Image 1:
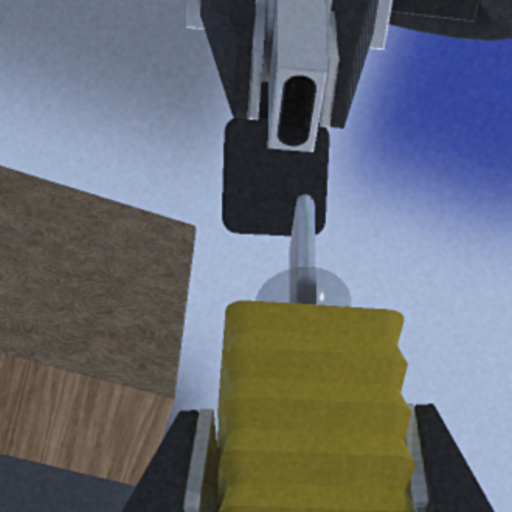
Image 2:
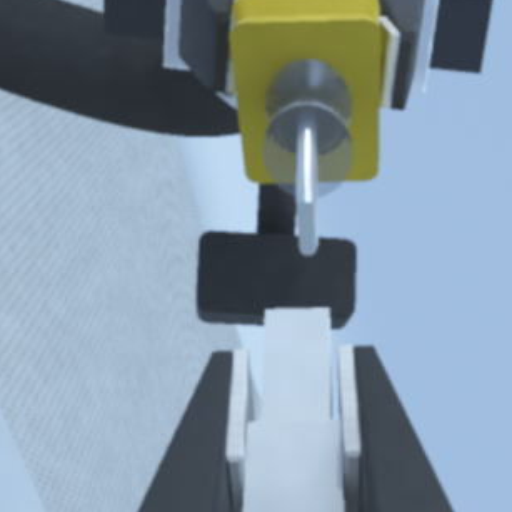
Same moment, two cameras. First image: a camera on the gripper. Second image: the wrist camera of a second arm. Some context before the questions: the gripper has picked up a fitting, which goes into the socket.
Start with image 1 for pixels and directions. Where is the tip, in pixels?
(301, 218)
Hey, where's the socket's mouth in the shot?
(296, 112)
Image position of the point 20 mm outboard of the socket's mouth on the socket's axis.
(296, 190)
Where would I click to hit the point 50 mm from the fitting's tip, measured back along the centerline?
(304, 471)
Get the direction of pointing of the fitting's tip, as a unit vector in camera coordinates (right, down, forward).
[-0.02, -0.87, 0.49]
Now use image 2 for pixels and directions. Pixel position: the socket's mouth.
(300, 352)
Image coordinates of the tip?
(306, 229)
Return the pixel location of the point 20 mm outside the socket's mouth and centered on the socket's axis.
(301, 257)
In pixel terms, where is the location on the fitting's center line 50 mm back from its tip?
(309, 50)
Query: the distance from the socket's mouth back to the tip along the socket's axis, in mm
27.2 mm
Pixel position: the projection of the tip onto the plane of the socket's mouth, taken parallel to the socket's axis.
(305, 355)
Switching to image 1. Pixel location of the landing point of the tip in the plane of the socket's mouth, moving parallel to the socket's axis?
(300, 110)
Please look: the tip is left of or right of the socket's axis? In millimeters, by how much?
Right, 0.8 mm
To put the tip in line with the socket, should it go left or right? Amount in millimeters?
Left, 0.8 mm
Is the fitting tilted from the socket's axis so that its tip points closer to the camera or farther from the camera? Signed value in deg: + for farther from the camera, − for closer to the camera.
0
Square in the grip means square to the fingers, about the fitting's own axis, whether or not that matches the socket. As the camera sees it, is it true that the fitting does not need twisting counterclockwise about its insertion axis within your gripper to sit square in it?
No
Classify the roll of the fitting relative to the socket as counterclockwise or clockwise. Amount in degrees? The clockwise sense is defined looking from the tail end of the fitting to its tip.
0 deg
